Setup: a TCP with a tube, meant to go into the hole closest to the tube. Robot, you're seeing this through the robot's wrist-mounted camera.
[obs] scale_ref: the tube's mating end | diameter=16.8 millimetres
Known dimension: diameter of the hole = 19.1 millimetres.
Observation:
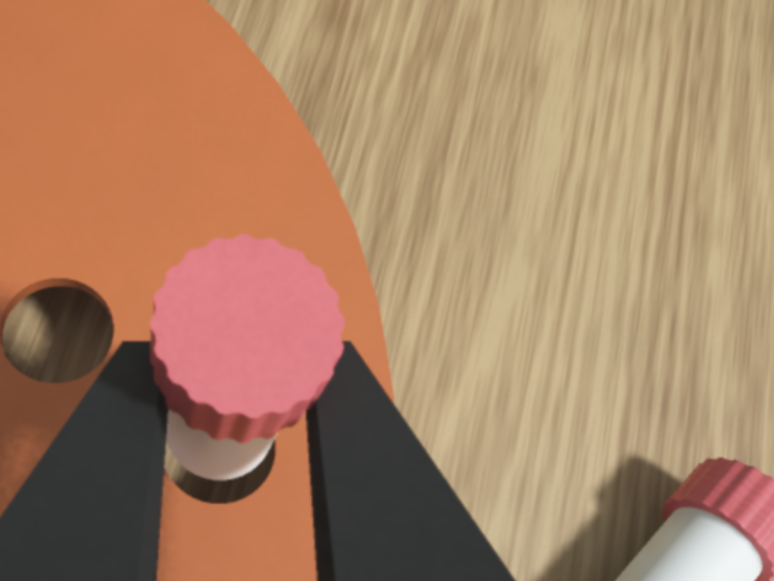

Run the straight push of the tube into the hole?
Yes. It's lined up and straight, so guide it straight in.

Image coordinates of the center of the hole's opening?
(218, 446)

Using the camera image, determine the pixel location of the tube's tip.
(219, 427)

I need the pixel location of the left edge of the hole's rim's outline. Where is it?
(160, 444)

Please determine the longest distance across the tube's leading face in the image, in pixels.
97

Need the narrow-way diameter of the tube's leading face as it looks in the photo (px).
94

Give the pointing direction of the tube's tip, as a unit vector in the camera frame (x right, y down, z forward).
[-0.11, 0.33, 0.94]

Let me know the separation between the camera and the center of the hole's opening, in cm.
14.8 cm

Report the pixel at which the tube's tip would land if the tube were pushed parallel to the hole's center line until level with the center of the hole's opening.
(214, 442)

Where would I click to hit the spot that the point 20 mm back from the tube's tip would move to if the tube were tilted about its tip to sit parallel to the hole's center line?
(229, 389)

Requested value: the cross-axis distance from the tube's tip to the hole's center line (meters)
0.0009
